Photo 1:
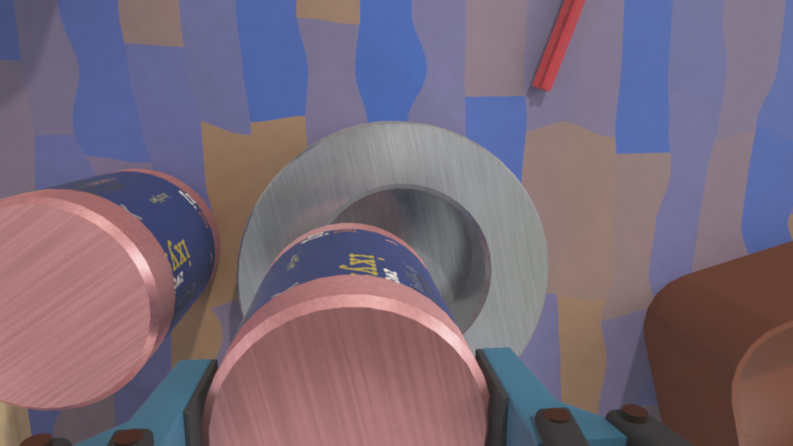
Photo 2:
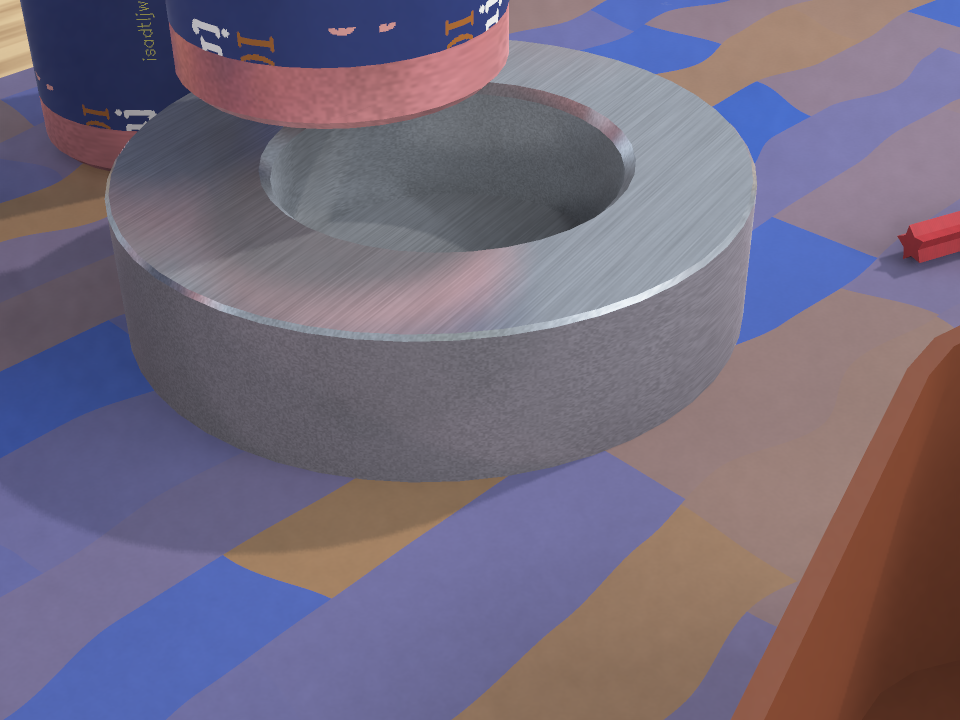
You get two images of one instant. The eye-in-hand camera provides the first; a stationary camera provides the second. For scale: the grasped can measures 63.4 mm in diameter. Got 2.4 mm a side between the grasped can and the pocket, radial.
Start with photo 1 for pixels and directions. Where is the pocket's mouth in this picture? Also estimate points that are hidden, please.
(401, 275)

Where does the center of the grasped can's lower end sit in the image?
(348, 307)

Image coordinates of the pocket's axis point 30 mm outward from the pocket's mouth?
(410, 300)

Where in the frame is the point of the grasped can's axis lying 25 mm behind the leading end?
(348, 334)

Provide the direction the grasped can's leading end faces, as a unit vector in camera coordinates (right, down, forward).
[-0.09, -0.19, 0.98]

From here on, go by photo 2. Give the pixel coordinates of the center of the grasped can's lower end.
(343, 61)

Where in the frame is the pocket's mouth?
(447, 157)

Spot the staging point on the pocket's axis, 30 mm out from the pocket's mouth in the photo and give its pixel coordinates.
(443, 7)

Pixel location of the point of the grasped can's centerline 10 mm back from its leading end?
(340, 11)

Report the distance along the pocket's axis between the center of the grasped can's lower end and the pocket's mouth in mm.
16 mm

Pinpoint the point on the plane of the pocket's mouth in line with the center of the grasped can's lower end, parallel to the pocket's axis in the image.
(348, 136)

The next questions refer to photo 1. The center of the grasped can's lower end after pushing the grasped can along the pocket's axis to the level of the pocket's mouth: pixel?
(348, 293)

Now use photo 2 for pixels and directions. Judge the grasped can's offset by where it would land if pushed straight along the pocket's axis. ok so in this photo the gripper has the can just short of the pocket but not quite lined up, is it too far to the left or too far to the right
too far to the left

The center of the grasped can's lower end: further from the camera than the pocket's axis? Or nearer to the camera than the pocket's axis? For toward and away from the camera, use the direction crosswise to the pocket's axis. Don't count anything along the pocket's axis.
Further
